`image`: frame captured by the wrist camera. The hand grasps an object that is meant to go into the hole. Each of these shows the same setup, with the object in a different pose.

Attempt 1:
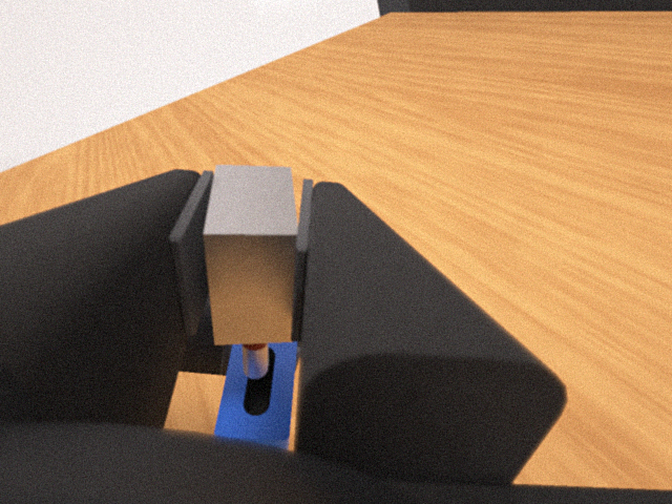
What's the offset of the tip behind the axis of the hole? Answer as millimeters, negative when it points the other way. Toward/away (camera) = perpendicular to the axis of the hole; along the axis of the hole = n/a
2
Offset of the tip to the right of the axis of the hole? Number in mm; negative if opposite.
-1
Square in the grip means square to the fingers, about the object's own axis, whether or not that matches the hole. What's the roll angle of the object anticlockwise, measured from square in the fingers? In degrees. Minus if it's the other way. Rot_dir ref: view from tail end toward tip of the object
7
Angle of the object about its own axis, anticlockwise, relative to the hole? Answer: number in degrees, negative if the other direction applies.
7
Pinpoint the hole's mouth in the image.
[260, 378]
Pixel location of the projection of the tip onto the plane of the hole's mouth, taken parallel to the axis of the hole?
[256, 369]

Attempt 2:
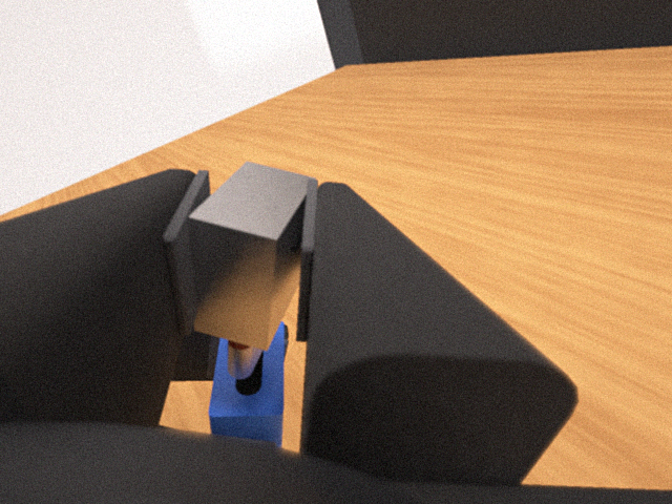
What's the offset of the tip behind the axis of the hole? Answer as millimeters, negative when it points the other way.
-3
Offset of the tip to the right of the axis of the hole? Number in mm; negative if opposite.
0
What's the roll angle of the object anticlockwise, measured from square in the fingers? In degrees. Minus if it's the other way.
-14
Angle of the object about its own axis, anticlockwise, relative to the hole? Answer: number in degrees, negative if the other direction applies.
-18
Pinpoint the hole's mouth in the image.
[250, 363]
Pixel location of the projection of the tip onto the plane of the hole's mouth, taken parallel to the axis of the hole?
[251, 372]

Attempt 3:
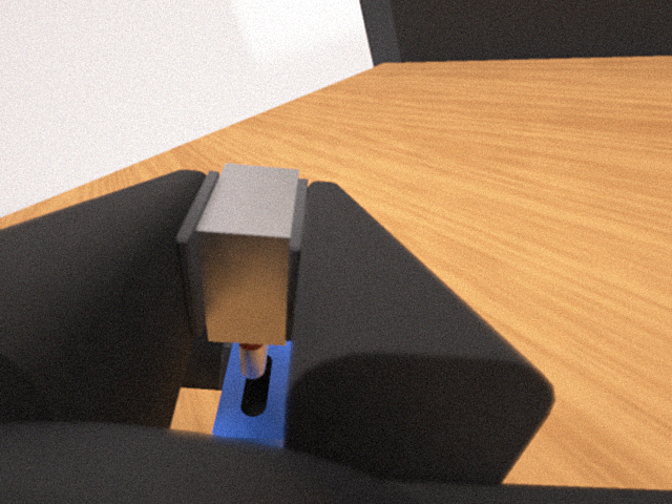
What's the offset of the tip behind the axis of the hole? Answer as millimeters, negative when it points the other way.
0
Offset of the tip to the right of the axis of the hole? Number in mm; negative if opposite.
0
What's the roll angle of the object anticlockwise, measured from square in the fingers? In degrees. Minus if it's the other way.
0
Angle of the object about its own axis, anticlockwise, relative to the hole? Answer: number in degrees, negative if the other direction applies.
0
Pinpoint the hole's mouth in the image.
[257, 382]
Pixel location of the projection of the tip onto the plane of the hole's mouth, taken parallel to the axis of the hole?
[257, 382]

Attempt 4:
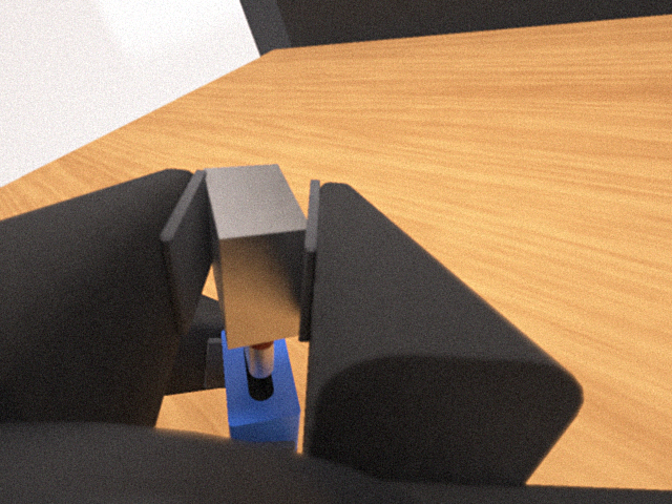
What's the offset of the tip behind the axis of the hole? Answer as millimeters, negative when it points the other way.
-2
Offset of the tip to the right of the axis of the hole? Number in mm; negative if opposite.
0
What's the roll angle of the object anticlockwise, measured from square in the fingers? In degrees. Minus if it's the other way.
19
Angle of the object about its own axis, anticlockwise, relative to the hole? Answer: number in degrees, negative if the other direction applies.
5
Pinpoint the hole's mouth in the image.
[258, 368]
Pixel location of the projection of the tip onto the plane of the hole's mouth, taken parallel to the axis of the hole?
[256, 376]

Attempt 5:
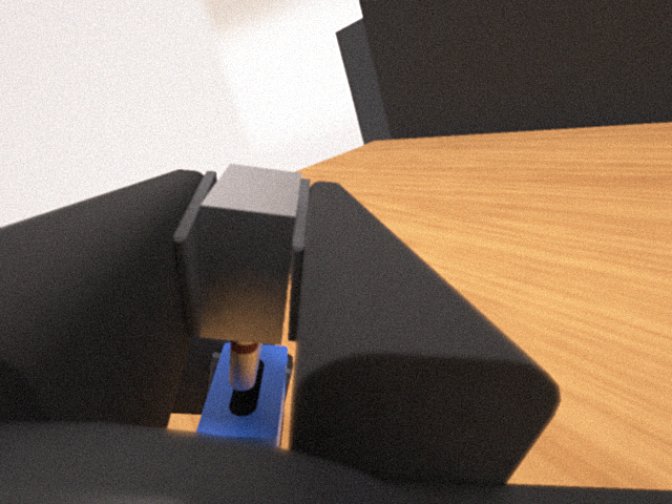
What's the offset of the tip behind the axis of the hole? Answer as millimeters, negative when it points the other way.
-2
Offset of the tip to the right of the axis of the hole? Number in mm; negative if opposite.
0
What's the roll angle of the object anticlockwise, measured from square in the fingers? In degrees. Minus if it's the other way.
0
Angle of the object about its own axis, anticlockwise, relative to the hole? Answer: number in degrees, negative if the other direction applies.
0
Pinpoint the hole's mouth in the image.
[247, 384]
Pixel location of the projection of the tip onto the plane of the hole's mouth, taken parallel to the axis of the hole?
[246, 390]

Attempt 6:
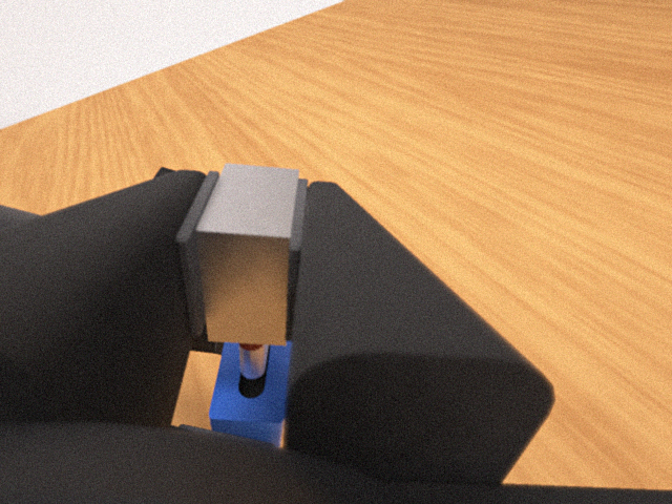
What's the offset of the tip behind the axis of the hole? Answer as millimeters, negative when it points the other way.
0
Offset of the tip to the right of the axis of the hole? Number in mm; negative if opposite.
0
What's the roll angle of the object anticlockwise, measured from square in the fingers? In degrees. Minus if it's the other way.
0
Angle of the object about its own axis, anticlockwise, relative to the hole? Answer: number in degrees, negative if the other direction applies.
0
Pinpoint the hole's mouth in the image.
[255, 361]
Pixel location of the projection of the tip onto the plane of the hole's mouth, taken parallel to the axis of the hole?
[256, 360]

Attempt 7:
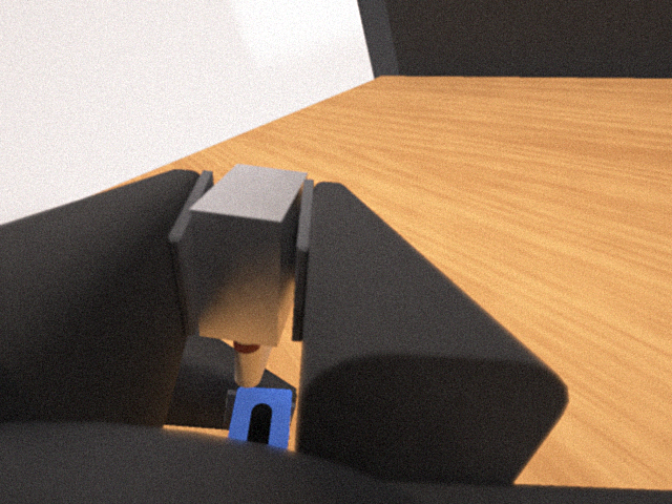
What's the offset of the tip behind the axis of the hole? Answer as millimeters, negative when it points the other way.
-3
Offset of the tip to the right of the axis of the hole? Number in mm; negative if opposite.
0
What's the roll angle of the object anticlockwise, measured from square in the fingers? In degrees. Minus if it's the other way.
-8
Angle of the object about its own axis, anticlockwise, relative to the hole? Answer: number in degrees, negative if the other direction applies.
-8
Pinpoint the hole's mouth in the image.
[258, 432]
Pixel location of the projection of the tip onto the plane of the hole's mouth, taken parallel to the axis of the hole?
[257, 444]

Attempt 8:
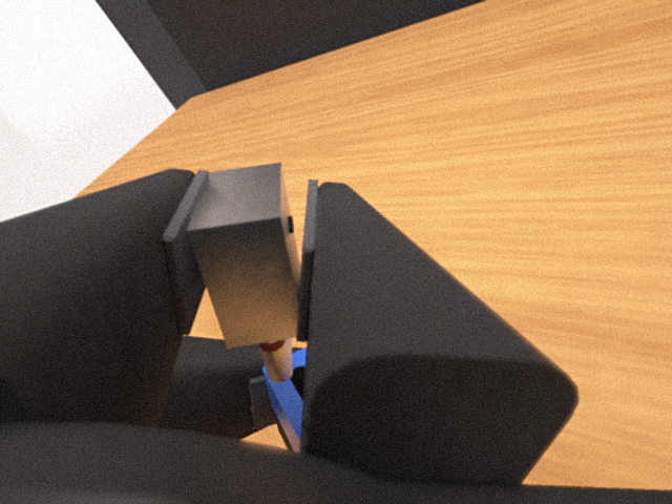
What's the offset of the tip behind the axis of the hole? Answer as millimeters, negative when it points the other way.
-2
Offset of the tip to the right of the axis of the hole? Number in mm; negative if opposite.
-5
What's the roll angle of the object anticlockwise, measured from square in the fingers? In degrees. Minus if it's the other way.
5
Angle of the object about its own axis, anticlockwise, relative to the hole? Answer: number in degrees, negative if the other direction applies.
-22
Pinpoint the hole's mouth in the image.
[310, 391]
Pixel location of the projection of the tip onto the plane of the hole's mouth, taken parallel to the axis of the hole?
[291, 405]
